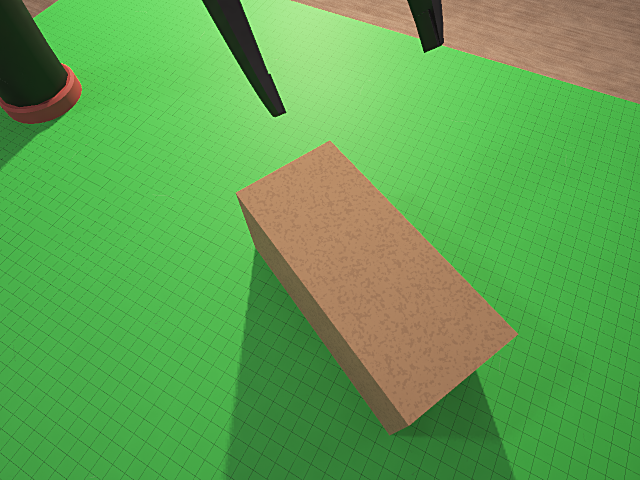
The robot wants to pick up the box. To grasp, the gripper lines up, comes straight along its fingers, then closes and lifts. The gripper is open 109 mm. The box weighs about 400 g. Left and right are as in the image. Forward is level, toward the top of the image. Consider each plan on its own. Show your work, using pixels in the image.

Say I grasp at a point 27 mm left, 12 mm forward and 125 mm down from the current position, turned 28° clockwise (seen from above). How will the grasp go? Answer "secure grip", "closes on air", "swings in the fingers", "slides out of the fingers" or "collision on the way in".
Open fingertips: (262, 188) and (381, 183)
Their height above the table: 44 mm
Way in: clear.
The fingers overlap it by 25 mm from their tips.
They meet a corner or a slope.
That's too steep for friction to hold.
Answer: slides out of the fingers

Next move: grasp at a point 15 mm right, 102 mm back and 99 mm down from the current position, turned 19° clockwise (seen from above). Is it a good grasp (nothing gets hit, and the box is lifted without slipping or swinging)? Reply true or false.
Open fingertips: (305, 307) and (453, 278)
Their height above the table: 69 mm
Way in: a finger hits the box at (293, 257).
Answer: false
